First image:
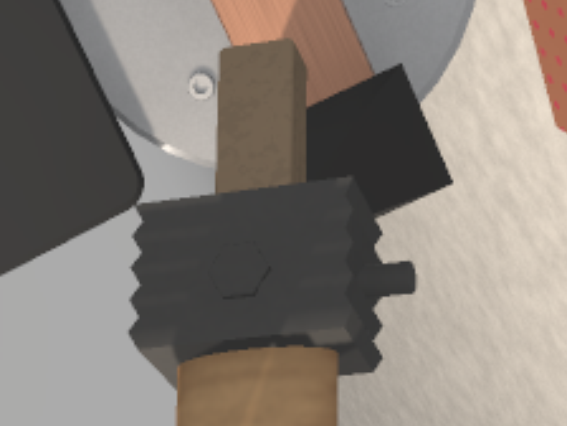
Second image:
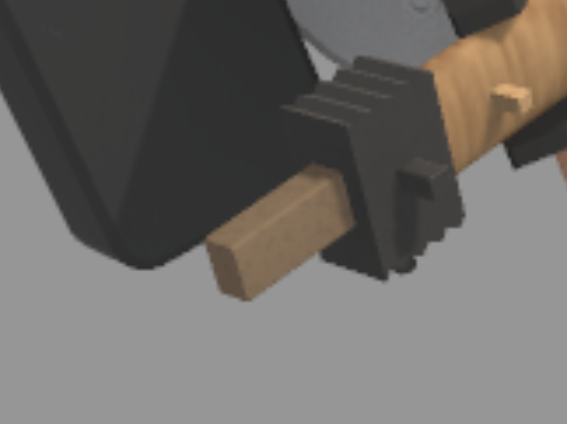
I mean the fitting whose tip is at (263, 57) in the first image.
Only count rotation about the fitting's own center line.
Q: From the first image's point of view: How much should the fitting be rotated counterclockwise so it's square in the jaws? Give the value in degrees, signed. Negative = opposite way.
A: -15
